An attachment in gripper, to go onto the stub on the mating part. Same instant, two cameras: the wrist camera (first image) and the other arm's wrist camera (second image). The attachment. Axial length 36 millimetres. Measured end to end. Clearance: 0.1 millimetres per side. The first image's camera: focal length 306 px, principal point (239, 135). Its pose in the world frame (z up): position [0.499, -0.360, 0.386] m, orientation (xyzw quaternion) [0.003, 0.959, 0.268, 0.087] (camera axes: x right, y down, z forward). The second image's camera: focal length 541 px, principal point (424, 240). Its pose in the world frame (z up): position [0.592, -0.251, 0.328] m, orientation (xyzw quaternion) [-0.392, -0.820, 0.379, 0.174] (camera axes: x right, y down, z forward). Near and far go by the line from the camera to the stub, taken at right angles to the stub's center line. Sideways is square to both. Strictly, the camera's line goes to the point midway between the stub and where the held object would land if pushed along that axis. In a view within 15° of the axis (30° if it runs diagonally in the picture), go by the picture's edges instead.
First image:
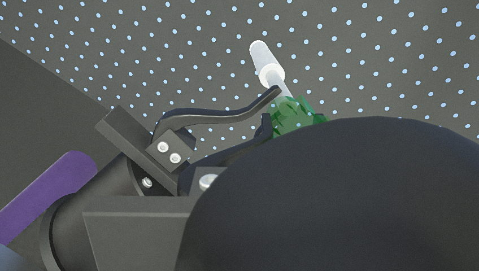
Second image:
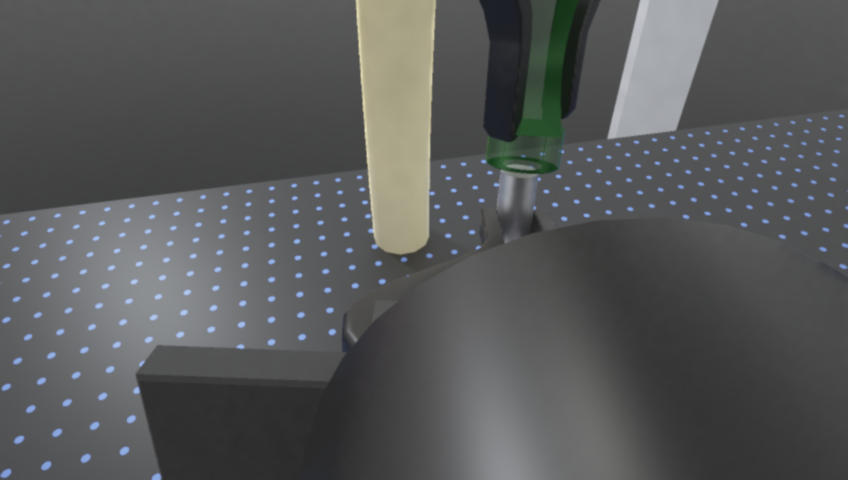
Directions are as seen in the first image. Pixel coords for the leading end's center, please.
(283, 113)
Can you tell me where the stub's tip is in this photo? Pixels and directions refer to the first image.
(288, 107)
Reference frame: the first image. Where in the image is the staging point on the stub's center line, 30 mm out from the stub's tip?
(302, 135)
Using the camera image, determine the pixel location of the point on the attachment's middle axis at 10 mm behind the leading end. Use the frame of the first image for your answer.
(289, 120)
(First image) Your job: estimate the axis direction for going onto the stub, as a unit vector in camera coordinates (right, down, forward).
[-0.03, -0.42, 0.91]
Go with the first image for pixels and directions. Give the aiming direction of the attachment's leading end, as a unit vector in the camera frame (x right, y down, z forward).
[-0.12, -0.37, 0.92]
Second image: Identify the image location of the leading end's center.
(522, 164)
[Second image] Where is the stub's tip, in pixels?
(519, 171)
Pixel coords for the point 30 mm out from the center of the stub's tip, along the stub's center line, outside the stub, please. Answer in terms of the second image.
(537, 26)
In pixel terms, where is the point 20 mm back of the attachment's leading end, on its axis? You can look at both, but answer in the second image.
(534, 67)
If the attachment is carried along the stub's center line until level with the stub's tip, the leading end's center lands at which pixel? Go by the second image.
(520, 175)
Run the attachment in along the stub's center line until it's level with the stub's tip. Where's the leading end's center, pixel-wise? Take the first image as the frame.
(282, 111)
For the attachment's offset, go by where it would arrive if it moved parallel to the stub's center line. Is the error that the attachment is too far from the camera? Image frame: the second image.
No
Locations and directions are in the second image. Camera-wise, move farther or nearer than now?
Farther
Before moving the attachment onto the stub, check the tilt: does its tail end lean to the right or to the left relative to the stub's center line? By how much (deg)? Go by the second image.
0°
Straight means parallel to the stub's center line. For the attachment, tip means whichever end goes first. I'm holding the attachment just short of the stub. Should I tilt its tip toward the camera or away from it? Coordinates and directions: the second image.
Away from the camera.
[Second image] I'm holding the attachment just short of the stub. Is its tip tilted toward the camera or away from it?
Toward the camera.
